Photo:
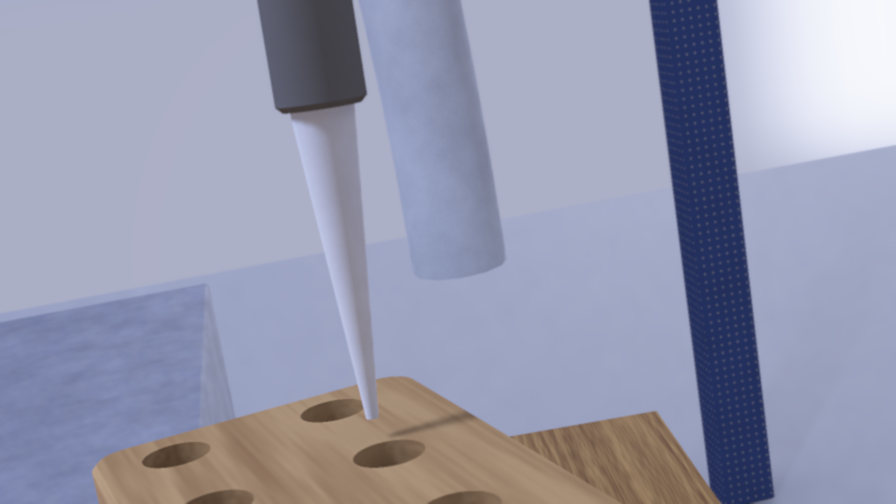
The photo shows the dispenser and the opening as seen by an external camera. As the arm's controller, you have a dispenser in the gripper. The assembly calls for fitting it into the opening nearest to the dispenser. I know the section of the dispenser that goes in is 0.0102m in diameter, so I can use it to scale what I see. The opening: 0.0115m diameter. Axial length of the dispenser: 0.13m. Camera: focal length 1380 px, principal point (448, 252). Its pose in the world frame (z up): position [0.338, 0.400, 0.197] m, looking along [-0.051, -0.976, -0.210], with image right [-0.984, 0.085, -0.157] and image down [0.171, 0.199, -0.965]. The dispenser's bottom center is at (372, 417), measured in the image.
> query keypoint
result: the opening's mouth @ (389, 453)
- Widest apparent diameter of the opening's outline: 73 px
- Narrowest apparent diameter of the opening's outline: 25 px
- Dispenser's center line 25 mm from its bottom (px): (347, 265)
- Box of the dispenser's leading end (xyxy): [366, 415, 378, 419]
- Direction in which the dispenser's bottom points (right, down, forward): [0.15, 0.98, 0.16]
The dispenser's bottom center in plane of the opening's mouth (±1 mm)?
No
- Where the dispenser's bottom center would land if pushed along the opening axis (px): (376, 439)
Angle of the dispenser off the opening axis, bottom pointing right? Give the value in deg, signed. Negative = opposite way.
-0.9
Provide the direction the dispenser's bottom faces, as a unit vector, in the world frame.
[0.01, 0.05, -1.00]
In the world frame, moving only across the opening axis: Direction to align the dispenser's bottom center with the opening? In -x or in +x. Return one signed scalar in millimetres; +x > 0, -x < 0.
-1.8
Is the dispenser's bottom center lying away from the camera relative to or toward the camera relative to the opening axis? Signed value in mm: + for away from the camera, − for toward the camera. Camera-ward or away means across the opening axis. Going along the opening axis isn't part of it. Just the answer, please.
7.7
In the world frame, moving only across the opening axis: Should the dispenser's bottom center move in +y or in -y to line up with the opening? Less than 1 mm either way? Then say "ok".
+y
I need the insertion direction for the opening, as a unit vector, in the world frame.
[0.00, 0.00, -1.00]
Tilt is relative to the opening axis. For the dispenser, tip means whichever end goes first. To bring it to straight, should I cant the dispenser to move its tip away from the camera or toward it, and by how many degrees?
Tip away from the camera, 2.9°
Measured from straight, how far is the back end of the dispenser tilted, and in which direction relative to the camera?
2.9°, away from the camera
